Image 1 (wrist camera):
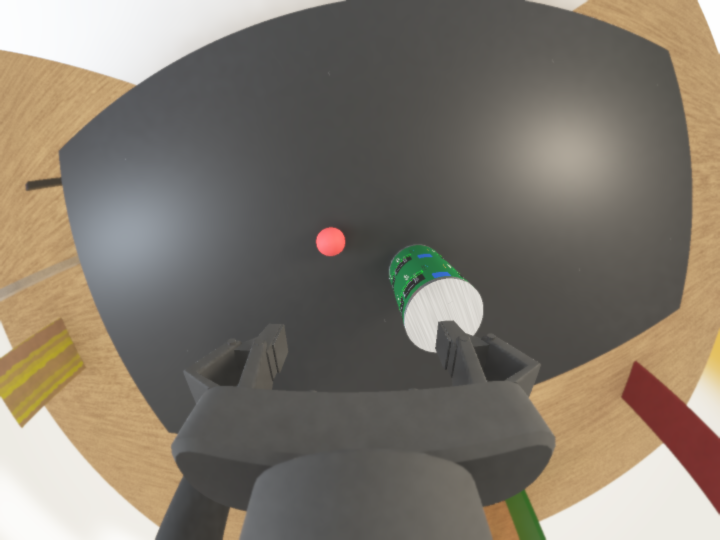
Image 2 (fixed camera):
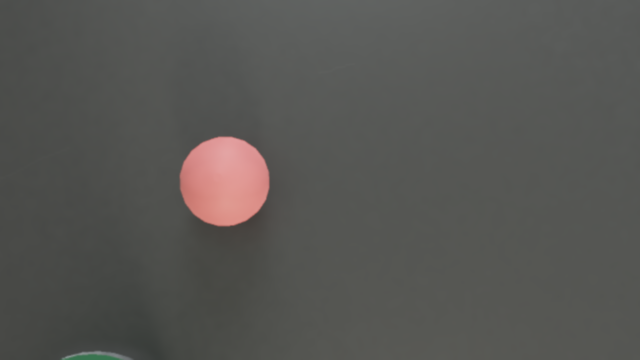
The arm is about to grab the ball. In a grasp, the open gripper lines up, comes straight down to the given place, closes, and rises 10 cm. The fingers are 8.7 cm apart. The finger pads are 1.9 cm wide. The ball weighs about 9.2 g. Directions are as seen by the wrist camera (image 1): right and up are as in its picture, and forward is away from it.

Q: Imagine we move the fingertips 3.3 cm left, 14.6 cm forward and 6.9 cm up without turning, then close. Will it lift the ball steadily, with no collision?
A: Yes.
